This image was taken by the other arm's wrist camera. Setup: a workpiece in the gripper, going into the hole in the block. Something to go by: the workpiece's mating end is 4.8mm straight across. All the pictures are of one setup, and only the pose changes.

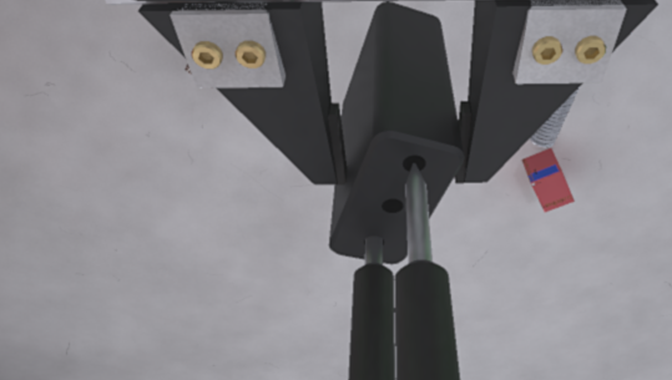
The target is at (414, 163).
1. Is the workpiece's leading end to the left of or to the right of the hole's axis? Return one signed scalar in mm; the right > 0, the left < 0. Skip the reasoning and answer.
0.0
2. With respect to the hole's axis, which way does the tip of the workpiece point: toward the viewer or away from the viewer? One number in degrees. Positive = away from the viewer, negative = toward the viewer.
0
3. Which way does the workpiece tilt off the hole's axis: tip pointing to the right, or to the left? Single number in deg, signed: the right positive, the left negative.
0
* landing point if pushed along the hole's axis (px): (414, 163)

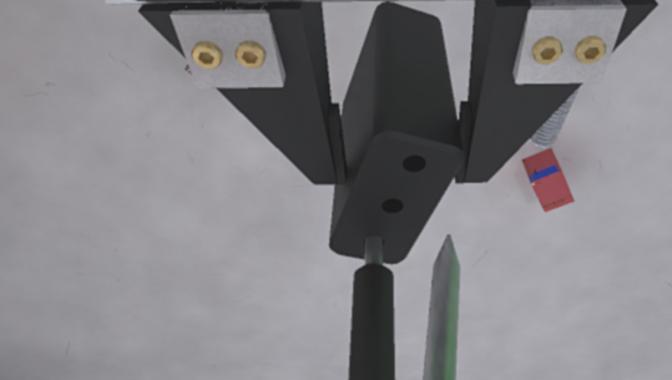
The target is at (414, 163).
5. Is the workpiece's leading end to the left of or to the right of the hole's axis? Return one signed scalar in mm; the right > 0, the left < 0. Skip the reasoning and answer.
5.8
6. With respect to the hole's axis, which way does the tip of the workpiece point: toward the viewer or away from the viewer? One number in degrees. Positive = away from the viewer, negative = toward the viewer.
3
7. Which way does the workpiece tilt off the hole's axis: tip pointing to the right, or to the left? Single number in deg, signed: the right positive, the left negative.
8
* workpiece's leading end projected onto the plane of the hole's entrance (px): (437, 136)

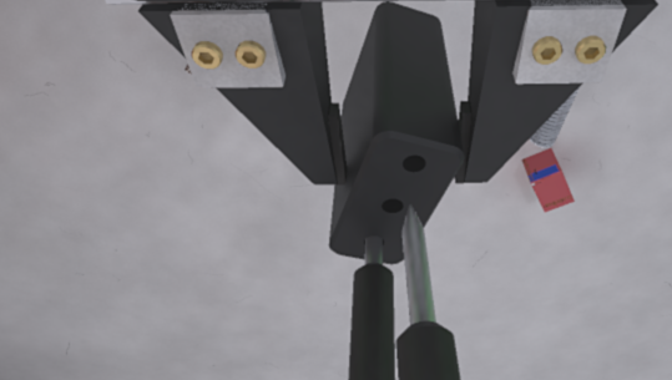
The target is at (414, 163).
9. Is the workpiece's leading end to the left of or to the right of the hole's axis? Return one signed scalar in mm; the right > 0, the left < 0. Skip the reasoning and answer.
-1.4
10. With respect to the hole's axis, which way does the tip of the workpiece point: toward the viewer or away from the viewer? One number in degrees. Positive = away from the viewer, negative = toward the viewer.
-1
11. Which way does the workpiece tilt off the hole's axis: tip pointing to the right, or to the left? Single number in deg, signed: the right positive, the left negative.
-2
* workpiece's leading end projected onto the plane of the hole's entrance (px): (408, 169)

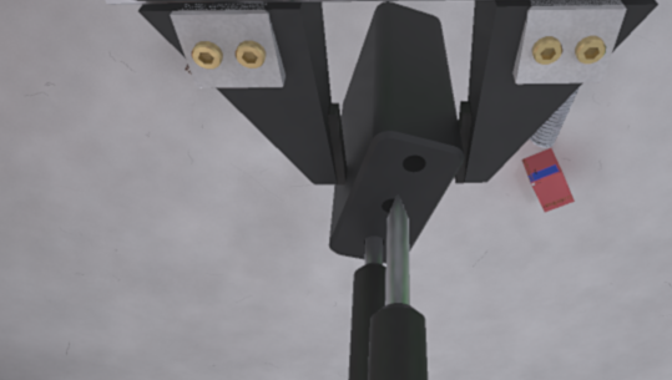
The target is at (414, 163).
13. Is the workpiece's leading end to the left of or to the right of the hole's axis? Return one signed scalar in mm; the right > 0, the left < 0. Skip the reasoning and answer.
-4.1
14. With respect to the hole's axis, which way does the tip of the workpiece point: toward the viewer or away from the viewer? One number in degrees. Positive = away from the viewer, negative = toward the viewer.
-1
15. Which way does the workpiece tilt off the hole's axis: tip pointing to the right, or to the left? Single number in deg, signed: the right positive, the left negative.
1
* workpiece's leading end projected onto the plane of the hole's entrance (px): (397, 176)

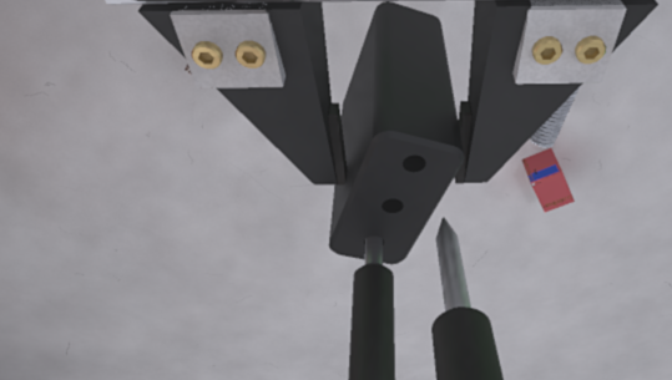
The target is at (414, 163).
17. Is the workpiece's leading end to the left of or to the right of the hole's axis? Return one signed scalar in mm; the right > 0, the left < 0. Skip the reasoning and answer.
5.6
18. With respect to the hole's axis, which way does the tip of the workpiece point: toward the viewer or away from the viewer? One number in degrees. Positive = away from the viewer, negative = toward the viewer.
13
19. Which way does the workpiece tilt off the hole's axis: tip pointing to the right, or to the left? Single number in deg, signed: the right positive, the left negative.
-1
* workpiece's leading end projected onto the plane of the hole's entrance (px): (439, 180)

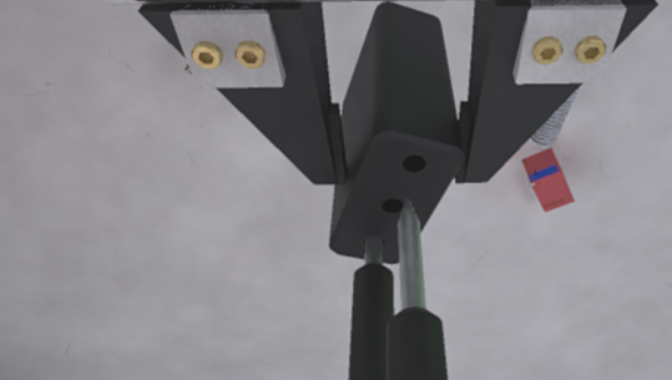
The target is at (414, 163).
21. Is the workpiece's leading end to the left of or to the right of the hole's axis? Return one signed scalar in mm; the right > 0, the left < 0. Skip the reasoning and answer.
-2.0
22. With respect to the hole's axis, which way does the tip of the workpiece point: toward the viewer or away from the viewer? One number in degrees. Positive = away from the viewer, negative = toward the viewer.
0
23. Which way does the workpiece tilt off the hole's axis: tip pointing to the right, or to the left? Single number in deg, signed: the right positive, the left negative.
0
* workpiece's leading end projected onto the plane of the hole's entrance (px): (406, 174)

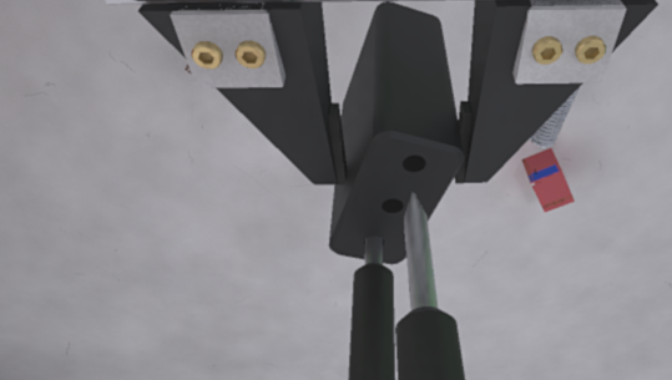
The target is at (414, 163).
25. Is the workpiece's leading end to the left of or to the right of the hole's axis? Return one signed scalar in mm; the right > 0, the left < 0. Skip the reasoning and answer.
-0.7
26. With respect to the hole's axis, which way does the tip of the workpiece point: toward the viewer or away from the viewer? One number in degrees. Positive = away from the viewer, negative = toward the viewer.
1
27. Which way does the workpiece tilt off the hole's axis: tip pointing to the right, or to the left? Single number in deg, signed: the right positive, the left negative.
-2
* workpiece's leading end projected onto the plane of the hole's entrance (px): (410, 154)

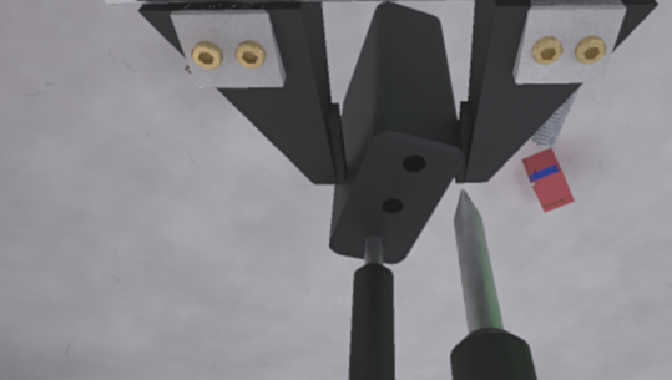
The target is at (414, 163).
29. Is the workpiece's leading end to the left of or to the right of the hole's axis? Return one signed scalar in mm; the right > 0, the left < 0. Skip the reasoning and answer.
9.2
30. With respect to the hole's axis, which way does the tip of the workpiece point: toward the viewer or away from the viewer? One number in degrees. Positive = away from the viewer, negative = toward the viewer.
4
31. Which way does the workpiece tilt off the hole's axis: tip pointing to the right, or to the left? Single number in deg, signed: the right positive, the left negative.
0
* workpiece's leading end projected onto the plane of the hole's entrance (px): (449, 105)
